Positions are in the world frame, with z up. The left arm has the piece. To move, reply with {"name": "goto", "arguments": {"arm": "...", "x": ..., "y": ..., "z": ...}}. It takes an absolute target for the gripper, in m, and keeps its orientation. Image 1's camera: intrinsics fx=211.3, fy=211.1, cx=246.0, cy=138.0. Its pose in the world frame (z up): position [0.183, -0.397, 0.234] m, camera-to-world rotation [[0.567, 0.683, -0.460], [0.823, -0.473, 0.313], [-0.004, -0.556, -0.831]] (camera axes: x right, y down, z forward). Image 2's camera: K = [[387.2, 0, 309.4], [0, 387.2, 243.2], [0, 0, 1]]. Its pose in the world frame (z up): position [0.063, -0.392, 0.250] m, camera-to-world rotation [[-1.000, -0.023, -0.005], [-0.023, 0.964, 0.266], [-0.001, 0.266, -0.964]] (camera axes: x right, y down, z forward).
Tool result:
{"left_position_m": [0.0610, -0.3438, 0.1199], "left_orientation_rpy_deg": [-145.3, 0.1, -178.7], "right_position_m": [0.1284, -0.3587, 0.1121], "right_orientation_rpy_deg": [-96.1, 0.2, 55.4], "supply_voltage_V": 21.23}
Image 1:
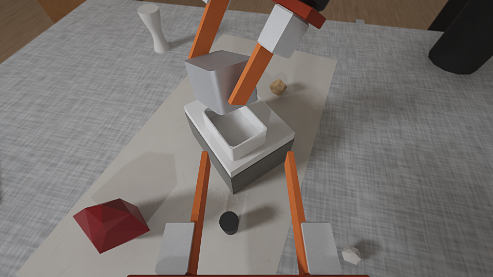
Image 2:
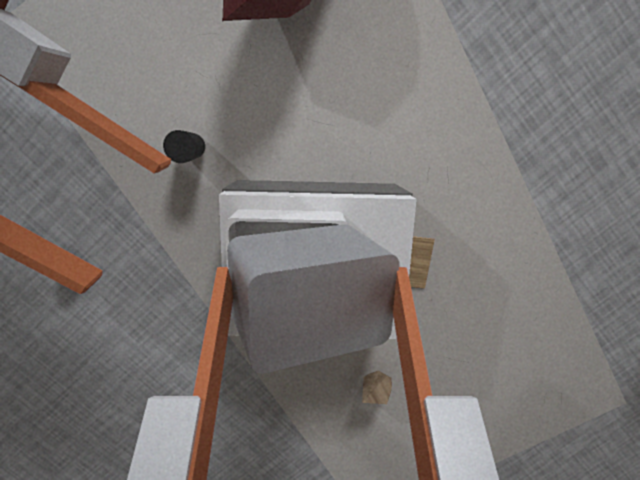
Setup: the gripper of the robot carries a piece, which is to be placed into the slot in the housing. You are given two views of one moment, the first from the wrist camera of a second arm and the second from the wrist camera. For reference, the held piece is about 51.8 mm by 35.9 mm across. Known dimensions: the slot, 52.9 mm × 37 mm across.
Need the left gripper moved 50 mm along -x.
{"name": "goto", "arguments": {"arm": "left", "x": 0.0110, "y": -0.3438, "z": 0.1199}}

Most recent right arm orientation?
[-96.1, 0.2, 55.4]

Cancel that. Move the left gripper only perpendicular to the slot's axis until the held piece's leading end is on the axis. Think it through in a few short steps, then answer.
Now at [0.0610, -0.3438, 0.1199]
Move by [0.0047, 0.0038, 0.0000]
x: 0.0610 + 0.0047 = 0.0657
y: -0.3438 + 0.0038 = -0.3400
z: 0.1199 + 0.0000 = 0.1199
So: {"name": "goto", "arguments": {"arm": "left", "x": 0.0657, "y": -0.3400, "z": 0.1199}}
